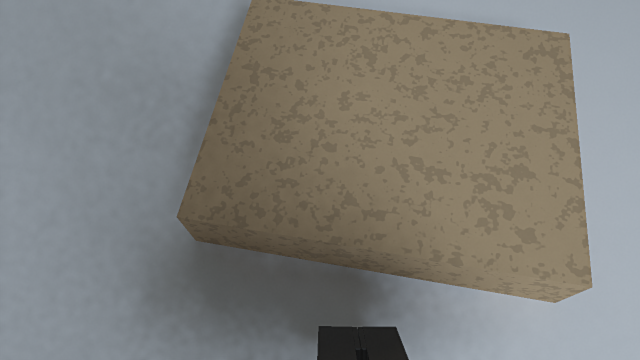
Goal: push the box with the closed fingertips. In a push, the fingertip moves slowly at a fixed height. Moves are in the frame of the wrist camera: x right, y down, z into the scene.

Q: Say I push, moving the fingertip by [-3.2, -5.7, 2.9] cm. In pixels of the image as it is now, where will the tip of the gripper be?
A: [268, 174]

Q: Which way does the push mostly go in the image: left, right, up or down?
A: up

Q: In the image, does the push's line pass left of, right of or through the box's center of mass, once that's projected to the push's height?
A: Left of it

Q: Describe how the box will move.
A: It slides, and turns clockwise by about 25° (seen from above).
